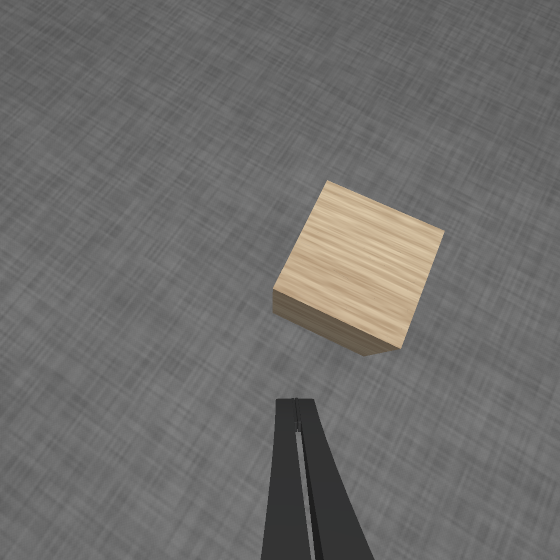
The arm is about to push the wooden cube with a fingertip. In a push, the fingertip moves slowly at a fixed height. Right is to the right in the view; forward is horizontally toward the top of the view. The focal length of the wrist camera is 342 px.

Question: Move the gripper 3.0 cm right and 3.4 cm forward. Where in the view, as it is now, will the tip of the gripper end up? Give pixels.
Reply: (360, 321)

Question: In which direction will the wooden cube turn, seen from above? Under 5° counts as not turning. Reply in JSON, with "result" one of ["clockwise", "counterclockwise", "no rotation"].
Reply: {"result": "counterclockwise"}

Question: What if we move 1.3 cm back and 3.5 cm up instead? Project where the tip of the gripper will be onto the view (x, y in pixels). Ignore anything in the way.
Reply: (302, 454)

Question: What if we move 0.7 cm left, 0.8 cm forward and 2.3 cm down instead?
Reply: (277, 381)

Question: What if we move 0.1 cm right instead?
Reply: (296, 402)

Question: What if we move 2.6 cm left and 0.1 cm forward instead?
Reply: (233, 398)

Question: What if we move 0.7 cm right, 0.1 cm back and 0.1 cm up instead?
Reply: (312, 405)

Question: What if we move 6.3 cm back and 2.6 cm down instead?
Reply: (292, 550)
